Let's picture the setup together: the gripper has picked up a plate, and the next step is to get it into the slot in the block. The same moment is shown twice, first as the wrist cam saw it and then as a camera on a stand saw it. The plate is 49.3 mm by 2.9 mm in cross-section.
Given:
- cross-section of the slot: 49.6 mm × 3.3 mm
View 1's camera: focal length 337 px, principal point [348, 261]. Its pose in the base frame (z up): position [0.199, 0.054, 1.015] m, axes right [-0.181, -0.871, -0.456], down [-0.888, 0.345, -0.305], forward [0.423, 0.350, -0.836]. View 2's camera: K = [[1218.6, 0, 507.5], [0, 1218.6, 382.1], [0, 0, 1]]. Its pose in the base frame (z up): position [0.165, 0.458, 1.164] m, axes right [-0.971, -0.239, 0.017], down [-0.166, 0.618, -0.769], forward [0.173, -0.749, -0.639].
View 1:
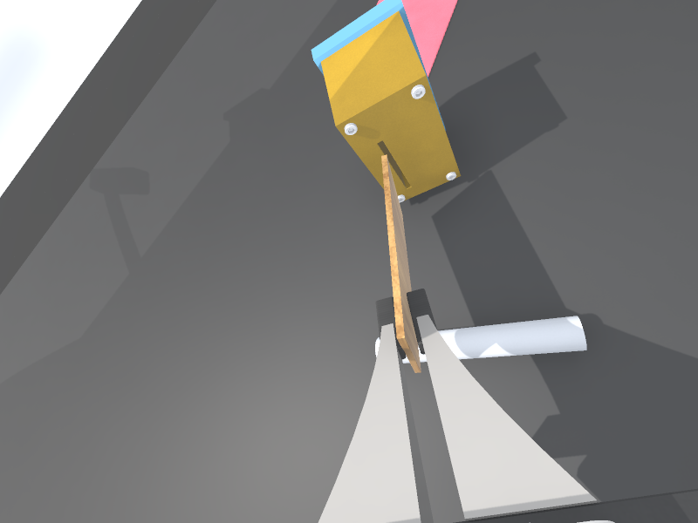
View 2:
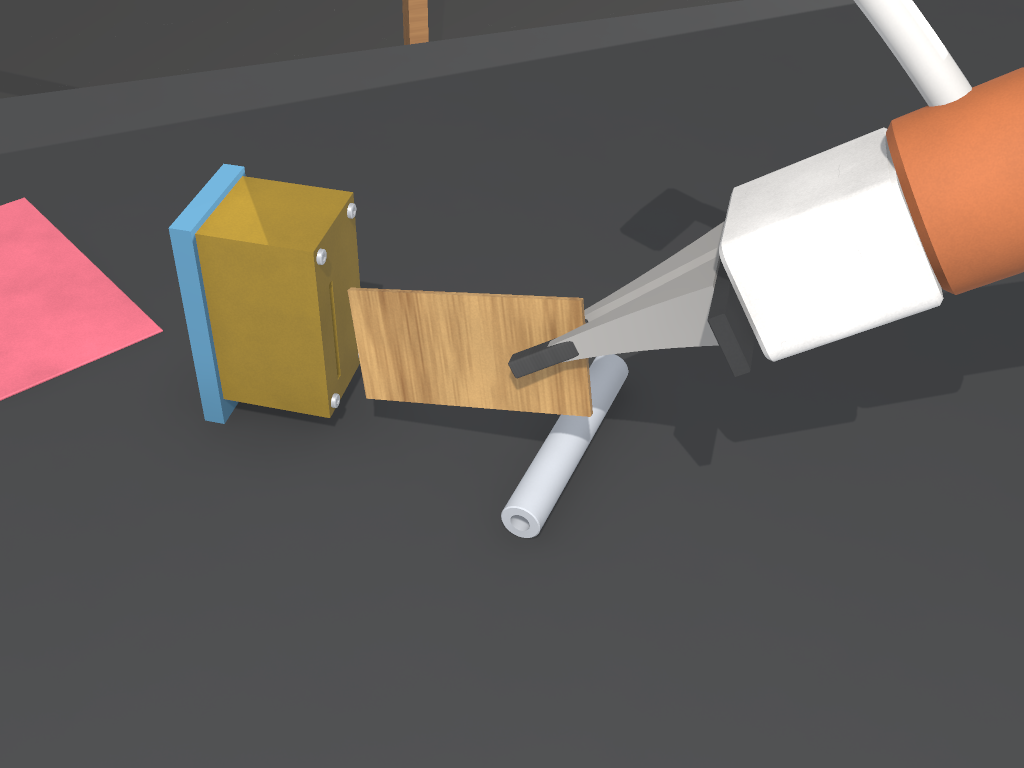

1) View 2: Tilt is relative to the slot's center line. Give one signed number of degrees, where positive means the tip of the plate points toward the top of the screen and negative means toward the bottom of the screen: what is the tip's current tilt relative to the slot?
-5.3

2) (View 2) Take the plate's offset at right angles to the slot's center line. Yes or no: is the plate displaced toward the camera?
Yes

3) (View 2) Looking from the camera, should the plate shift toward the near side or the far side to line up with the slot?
Far side

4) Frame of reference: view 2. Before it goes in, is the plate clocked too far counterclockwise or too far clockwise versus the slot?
clockwise

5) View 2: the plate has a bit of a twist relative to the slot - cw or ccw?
cw

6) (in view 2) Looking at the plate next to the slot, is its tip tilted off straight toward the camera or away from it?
Its tip is tilted off away from the camera.

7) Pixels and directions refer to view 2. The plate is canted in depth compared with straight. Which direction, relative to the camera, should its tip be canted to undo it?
Toward the camera
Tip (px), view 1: [392, 187]
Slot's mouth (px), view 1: [396, 167]
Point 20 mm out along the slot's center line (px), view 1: [404, 194]
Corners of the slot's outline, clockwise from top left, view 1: [377, 143], [382, 140], [411, 186], [406, 189]
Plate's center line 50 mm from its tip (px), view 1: [400, 259]
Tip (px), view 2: [358, 344]
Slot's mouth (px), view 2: [335, 331]
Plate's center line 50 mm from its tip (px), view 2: [468, 351]
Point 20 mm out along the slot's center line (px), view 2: [380, 339]
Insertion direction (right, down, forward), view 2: [-0.97, -0.17, 0.17]
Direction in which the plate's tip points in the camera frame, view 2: [-0.93, -0.07, 0.37]
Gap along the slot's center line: 12.1 mm
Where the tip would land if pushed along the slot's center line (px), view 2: [330, 339]
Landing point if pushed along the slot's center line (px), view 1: [388, 171]
